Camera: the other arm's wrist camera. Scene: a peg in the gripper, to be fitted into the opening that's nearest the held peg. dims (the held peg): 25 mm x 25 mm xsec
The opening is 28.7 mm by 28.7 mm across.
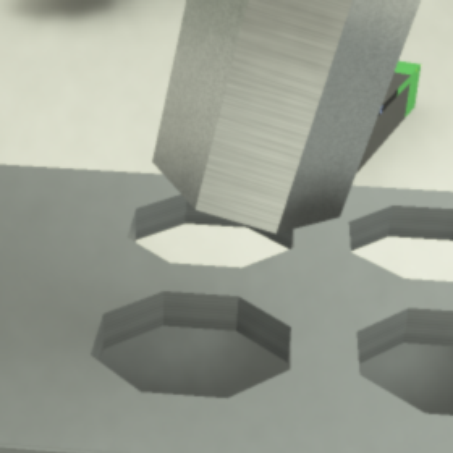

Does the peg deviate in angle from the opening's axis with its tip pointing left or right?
left
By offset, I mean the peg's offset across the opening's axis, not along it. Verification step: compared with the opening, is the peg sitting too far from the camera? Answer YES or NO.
NO
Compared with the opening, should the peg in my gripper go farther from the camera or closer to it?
It should go farther from the camera.
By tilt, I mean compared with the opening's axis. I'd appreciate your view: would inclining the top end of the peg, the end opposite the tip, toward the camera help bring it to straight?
No
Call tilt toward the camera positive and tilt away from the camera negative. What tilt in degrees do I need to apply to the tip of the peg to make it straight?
+11°
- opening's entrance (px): (193, 340)
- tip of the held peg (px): (252, 168)
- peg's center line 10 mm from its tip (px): (271, 101)
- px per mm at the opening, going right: 6.8
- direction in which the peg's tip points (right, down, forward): [-0.19, 0.69, 0.70]
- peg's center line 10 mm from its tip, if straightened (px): (257, 93)
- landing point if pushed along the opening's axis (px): (240, 350)
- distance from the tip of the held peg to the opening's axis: 7.3 mm
